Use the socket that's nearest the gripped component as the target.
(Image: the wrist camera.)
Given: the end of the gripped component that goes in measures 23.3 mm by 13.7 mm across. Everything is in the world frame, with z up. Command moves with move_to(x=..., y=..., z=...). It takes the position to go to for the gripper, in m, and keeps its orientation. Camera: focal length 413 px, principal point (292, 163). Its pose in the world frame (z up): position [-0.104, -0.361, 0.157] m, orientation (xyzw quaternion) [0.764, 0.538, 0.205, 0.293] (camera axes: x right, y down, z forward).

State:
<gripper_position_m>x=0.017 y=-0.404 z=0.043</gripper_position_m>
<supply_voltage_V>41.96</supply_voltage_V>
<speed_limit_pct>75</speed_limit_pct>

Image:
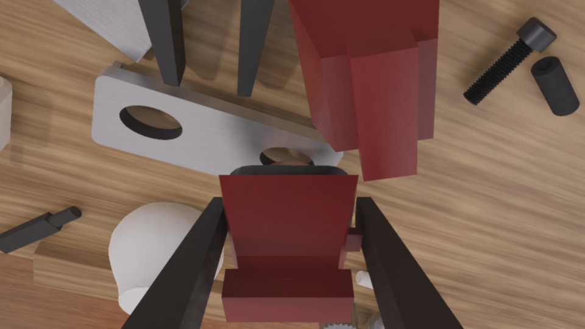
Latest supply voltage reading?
41.96 V
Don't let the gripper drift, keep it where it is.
move_to(x=0.017, y=-0.404, z=0.043)
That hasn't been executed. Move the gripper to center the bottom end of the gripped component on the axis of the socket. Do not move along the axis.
move_to(x=0.015, y=-0.404, z=0.043)
